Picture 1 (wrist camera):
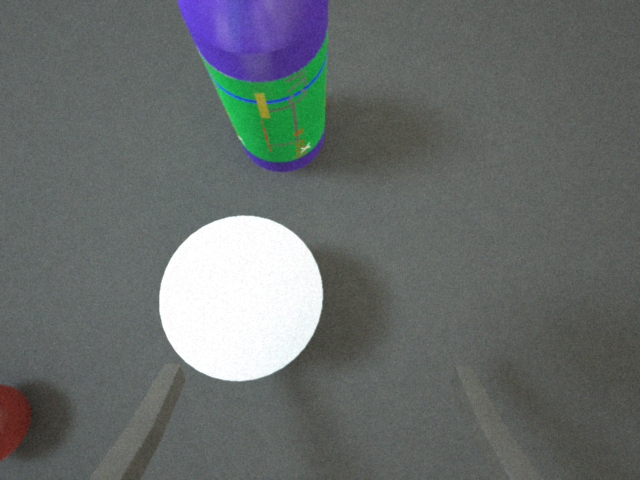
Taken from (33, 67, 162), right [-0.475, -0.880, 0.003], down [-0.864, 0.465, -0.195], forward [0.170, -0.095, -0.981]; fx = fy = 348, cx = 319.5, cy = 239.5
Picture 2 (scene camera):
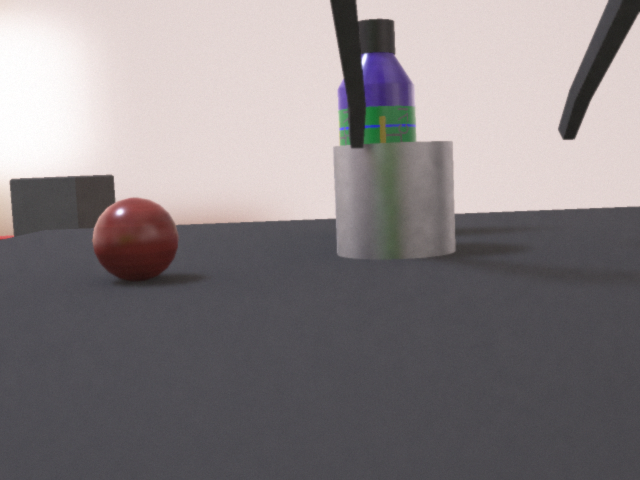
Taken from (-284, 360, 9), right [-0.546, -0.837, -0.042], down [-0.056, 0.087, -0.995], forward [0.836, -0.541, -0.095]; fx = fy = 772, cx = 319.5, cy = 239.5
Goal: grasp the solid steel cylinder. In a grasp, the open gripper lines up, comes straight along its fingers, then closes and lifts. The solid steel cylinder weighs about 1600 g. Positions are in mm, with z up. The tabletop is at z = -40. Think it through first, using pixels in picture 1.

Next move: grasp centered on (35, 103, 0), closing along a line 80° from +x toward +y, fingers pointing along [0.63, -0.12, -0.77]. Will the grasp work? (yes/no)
Open fingertips: (132, 381) and (356, 307)
Their height above the table: 40 mm
Way in: clear.
The fingers overlap it by 23 mm from their tips.
They meet a corner or a slope.
That's too steep for friction to hold.
Answer: no
